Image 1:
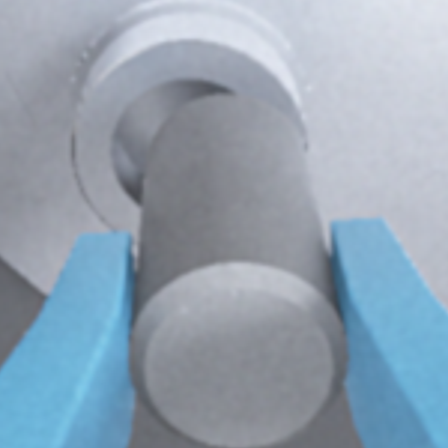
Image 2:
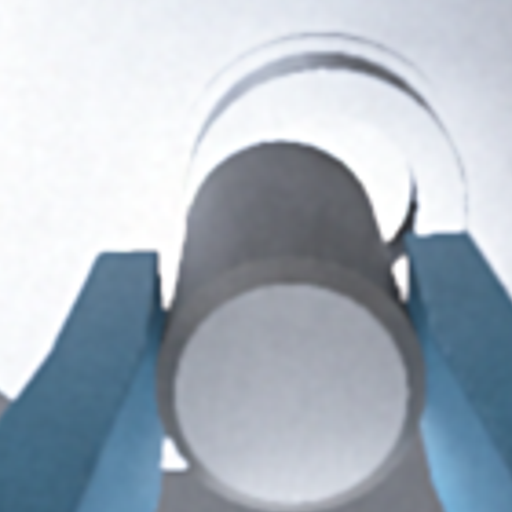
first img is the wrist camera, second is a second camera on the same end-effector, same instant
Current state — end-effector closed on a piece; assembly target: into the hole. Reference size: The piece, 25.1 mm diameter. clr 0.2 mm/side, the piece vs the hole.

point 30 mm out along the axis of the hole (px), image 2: (336, 275)
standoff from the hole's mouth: 7.2 mm
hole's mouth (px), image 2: (324, 208)
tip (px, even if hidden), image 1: (226, 164)
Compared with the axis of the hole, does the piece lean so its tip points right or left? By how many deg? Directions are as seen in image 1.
0°
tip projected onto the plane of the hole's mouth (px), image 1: (225, 147)
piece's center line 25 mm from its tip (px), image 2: (284, 287)
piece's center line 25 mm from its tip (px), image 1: (230, 237)
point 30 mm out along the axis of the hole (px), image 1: (187, 236)
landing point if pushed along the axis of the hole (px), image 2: (280, 215)
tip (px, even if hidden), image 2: (281, 229)
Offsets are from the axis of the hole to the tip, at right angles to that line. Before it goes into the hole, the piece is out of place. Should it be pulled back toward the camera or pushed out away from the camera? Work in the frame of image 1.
Pushed out
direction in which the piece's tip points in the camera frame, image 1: [0.03, -0.40, 0.92]
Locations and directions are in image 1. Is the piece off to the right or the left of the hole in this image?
The right
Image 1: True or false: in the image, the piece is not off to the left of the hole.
True
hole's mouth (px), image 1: (188, 152)
